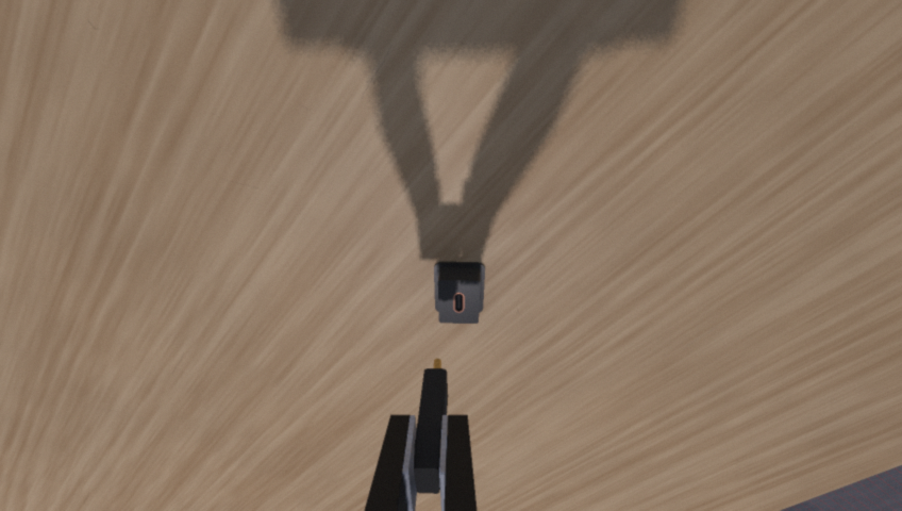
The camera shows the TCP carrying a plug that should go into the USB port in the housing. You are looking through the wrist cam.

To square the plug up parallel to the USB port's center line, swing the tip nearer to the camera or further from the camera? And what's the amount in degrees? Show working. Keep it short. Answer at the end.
Tip at x=438, y=366
30 mm back along its center line: x=430, y=446
If it were straight, that would be at x=432, y=447
The difference has a component of 0.8 px nearer to the camera
At about 1.99 px/mm, that's 0.8 / 1.99 = 0.4 mm
Its rear end leans asin(0.4 / 30) = 1° that way, so its tip points further from the camera
Answer: nearer, 1°
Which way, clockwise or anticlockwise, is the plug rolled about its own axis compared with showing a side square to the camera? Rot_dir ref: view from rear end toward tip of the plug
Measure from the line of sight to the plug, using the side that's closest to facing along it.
anticlockwise
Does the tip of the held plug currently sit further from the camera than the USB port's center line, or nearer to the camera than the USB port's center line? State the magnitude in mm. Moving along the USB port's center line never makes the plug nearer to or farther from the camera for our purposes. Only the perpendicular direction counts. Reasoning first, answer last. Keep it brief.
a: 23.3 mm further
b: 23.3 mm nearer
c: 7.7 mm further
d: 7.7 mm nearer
Tip at x=438, y=366, USB port at x=458, y=302
Gap along the axis ≈ 24.5 mm
Pushed straight in, it lands at x=441, y=317
Its miss has a component of 15.1 px further from the camera
Scale that way ≈ 1.95 px/mm
Offset = 15.1 / 1.95 = 7.7 mm
Answer: c
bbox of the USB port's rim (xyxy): [454, 293, 463, 311]
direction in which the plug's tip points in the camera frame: [0.04, -0.56, 0.83]
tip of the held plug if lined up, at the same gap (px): x=457, y=351
